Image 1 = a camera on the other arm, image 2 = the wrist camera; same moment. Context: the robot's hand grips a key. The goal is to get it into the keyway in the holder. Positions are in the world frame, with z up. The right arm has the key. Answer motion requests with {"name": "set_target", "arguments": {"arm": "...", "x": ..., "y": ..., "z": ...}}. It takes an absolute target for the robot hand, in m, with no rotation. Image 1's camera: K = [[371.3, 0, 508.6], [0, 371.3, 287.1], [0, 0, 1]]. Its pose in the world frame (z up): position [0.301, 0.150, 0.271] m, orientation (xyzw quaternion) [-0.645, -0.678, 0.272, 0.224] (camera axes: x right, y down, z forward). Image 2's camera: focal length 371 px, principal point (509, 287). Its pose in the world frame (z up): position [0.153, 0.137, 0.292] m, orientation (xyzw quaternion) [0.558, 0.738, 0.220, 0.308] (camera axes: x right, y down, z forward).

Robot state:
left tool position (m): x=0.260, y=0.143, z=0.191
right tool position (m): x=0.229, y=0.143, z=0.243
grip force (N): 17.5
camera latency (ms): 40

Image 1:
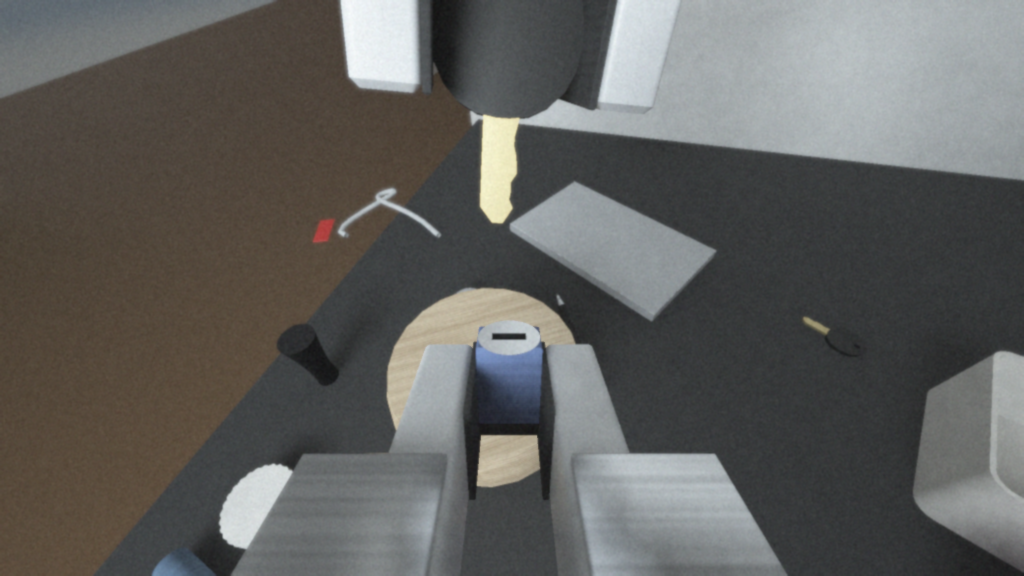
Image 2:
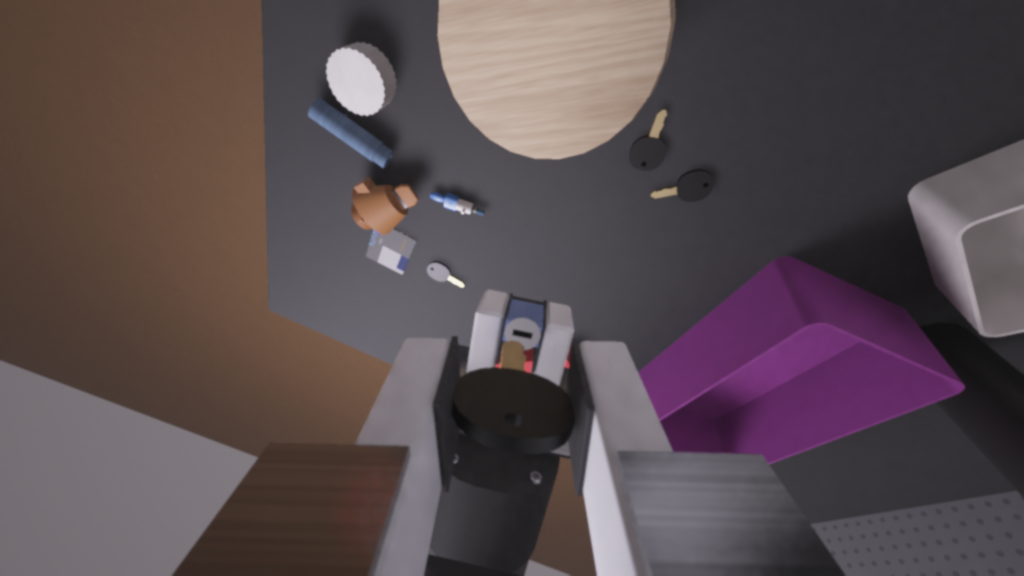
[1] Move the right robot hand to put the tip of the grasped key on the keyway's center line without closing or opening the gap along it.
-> {"name": "set_target", "arguments": {"arm": "right", "x": 0.236, "y": 0.146, "z": 0.246}}
